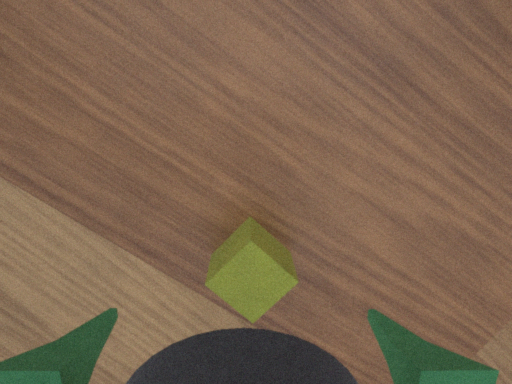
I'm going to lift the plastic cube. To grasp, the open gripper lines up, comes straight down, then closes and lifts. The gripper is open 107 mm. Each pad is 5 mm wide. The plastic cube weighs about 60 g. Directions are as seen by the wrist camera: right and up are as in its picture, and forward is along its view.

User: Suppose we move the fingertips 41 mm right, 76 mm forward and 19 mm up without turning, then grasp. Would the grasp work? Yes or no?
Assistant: No
